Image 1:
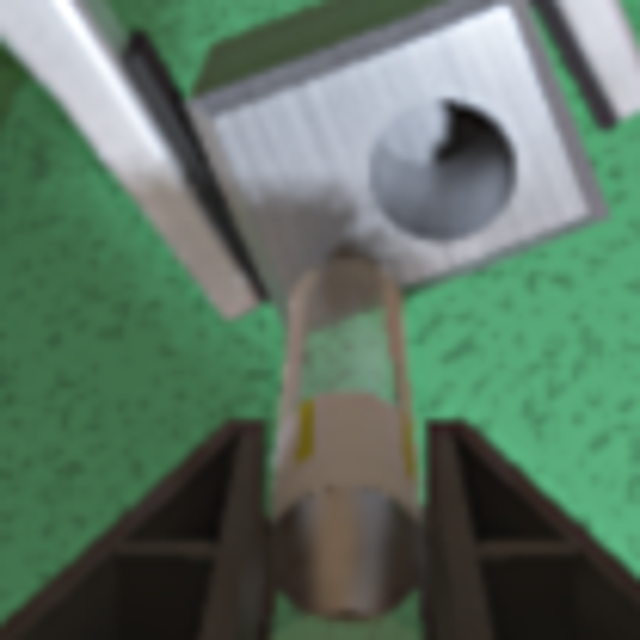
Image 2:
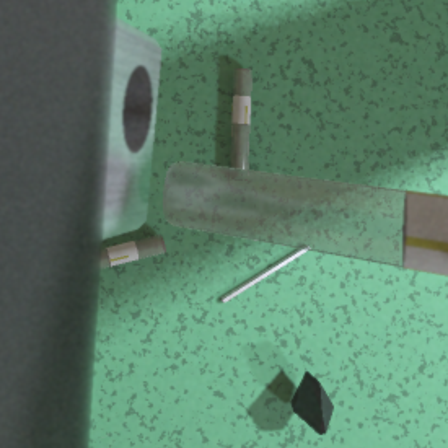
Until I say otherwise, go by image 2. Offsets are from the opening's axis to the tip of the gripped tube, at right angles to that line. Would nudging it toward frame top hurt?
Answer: No
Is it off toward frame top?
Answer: No
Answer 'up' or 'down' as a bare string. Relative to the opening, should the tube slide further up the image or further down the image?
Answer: up
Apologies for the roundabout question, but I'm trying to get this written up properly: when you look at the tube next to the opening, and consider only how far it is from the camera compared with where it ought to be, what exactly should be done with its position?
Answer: Move it closer to the camera
